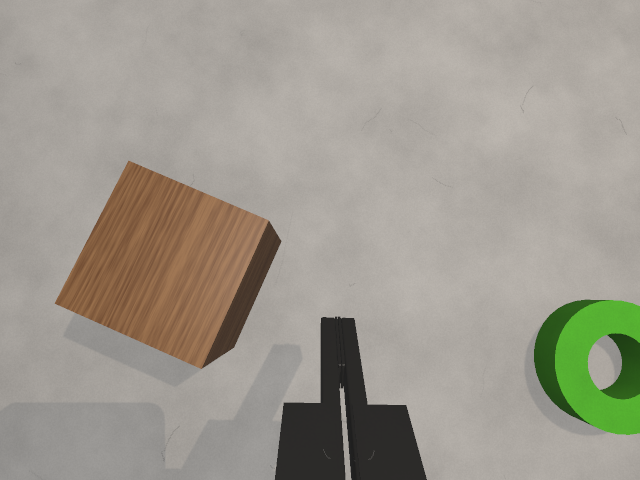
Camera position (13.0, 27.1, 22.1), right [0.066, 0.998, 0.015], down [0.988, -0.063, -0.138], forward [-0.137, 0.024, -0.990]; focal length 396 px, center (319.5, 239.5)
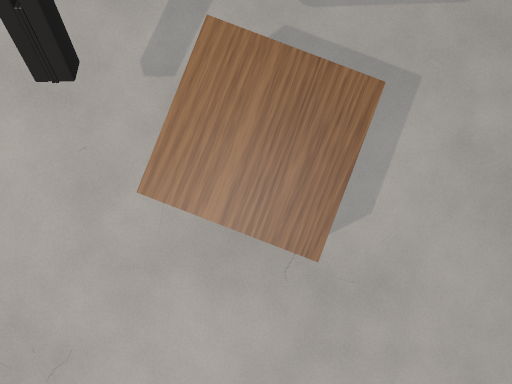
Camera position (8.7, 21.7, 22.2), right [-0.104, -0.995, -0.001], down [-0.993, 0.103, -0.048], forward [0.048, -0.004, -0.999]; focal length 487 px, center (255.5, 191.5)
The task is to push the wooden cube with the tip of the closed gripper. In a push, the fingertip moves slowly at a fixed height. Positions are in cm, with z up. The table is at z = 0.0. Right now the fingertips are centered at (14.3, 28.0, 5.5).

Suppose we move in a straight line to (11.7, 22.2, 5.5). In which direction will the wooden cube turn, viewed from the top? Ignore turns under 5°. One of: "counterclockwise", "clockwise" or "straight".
straight
